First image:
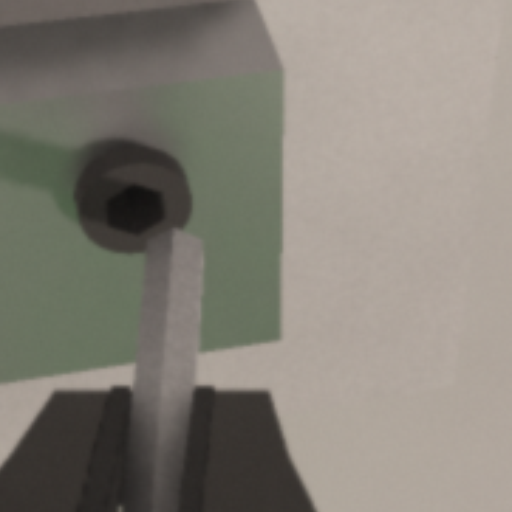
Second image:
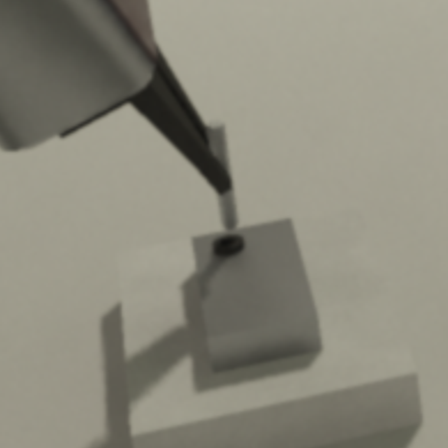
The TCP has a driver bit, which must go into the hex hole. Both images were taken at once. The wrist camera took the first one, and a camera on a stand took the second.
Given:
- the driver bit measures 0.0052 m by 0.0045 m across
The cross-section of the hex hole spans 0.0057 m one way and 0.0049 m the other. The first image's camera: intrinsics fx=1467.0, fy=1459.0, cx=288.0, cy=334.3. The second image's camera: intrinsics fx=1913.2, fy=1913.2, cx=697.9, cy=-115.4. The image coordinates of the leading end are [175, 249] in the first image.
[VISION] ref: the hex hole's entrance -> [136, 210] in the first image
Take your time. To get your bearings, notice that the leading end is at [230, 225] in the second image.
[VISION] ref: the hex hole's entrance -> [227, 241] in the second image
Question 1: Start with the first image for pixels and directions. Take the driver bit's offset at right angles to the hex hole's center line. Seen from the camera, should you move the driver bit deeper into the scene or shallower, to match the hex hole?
Shallower
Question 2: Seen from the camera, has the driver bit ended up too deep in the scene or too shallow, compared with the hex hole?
Too deep
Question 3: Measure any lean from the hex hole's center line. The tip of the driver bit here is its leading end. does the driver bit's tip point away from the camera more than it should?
yes
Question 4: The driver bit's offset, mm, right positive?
2 mm
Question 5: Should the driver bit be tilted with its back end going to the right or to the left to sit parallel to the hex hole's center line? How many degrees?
right, 13 degrees
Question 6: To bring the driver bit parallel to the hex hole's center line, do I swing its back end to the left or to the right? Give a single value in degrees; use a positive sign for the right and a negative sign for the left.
+13
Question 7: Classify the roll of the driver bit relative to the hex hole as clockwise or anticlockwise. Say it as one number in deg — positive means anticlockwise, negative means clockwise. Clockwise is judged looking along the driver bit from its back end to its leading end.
0
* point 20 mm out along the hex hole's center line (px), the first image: [178, 376]
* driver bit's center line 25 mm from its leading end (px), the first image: [158, 478]
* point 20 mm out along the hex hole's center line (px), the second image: [219, 182]
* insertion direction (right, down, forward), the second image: [0.06, 0.95, 0.29]
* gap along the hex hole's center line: 4 mm
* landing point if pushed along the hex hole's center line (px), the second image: [232, 237]
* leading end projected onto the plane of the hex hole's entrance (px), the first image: [167, 219]
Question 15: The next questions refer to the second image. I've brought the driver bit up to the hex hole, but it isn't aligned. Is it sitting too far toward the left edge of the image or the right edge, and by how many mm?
The right edge, 1 mm
